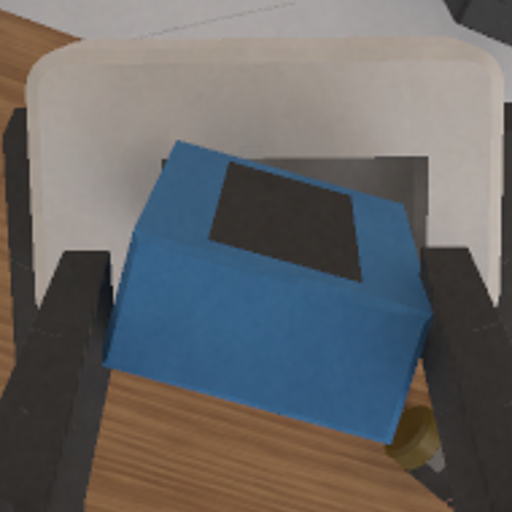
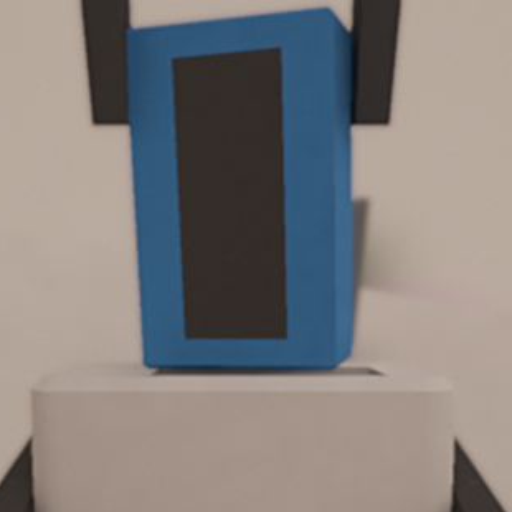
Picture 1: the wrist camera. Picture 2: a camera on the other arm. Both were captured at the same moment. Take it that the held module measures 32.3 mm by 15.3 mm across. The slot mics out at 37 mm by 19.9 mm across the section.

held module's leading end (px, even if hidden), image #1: (275, 222)
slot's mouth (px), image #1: (295, 228)
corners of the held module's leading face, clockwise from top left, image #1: (181, 146), (395, 207), (366, 297), (156, 238)
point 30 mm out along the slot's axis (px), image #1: (301, 273)
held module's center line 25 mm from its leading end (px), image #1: (271, 271)
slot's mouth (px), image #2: (266, 370)
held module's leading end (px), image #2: (249, 364)
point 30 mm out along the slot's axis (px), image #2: (267, 184)
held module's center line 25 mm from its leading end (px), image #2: (244, 210)
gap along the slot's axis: 1.0 mm
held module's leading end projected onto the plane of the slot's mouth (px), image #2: (249, 370)
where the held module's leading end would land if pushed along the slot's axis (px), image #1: (275, 221)
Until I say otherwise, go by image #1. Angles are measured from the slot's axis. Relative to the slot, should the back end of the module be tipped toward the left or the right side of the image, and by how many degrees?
Toward the right side, 2 degrees
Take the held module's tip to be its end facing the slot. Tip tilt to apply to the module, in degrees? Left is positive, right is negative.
+2°
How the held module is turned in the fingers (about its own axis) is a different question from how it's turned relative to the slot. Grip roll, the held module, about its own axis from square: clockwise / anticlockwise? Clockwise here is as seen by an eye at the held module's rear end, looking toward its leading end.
clockwise
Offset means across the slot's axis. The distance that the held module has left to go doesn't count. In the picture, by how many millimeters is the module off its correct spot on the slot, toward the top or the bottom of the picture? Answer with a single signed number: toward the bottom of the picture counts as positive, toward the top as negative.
-1.0 mm
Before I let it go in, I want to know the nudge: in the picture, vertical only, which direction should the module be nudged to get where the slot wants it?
Down
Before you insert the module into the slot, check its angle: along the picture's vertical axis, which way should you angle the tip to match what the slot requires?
Down
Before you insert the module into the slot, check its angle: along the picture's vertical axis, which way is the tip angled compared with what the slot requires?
Up
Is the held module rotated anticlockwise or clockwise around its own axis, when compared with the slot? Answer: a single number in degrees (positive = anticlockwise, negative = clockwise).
-17
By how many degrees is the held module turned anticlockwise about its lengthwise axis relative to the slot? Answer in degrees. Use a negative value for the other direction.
-17
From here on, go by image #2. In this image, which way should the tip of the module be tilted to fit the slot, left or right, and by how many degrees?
Left, 2 degrees
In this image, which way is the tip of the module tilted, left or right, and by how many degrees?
Right, 2 degrees
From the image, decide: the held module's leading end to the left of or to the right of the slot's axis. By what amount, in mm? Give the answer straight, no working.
2.8 mm left
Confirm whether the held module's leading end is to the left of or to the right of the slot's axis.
left
